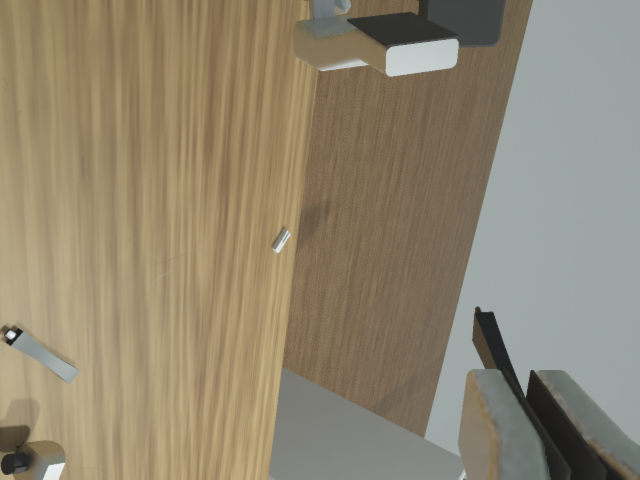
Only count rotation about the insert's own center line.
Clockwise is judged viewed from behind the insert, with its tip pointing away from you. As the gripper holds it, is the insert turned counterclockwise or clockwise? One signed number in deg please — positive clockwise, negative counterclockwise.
-6.2
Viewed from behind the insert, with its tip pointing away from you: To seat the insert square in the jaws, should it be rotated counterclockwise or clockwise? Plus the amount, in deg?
Clockwise, 6.2°
